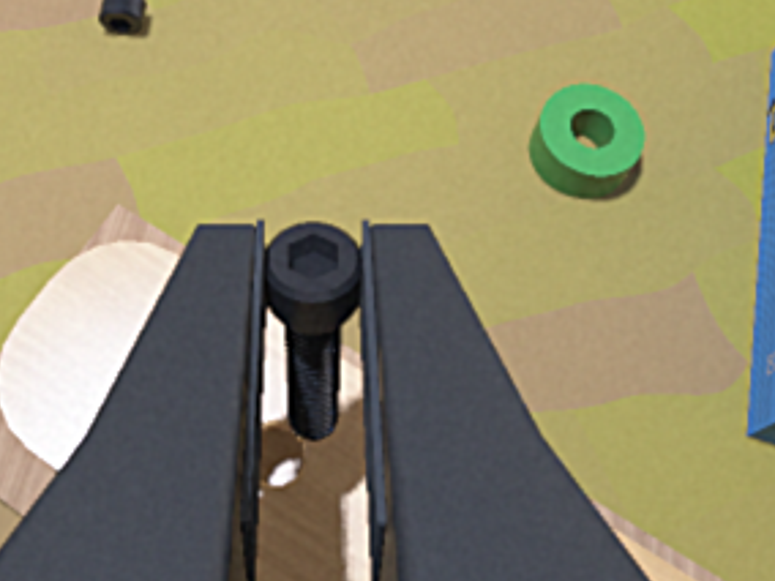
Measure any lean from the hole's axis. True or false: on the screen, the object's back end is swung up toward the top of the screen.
True
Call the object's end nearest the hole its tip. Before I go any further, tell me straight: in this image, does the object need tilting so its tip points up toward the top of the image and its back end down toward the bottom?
Yes
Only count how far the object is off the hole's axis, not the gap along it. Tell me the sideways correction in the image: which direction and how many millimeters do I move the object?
Left, 4 mm
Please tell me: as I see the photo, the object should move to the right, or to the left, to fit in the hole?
To the left
